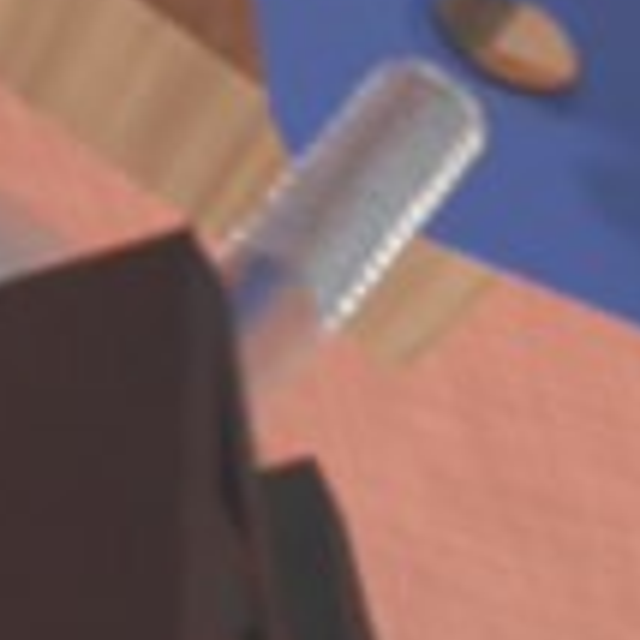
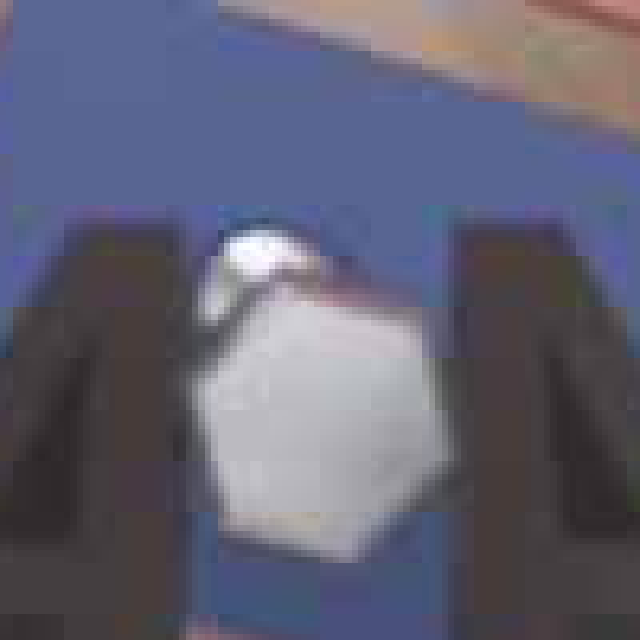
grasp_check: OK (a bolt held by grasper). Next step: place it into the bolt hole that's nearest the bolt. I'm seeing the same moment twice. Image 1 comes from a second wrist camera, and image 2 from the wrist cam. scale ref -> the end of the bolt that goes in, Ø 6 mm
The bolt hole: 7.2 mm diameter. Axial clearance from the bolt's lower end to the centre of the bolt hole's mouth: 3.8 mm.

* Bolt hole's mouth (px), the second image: (271, 310)
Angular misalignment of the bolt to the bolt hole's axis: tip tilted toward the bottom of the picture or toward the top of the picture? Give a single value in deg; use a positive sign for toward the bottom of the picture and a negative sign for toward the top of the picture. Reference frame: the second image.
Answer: 1
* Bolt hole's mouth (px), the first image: (493, 50)
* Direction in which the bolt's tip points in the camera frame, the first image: [0.58, -0.62, 0.53]
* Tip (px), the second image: (269, 299)
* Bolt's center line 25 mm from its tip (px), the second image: (317, 408)
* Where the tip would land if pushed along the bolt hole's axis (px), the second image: (270, 284)
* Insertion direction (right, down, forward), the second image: [0.00, -0.07, 1.00]
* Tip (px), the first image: (430, 106)
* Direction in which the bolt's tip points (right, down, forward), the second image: [-0.09, -0.05, 0.99]
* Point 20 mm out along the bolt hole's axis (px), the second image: (262, 400)
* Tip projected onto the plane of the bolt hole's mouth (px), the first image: (470, 47)
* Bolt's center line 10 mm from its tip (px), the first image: (309, 250)
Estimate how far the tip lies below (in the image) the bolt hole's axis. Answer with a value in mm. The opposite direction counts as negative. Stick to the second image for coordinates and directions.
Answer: -1
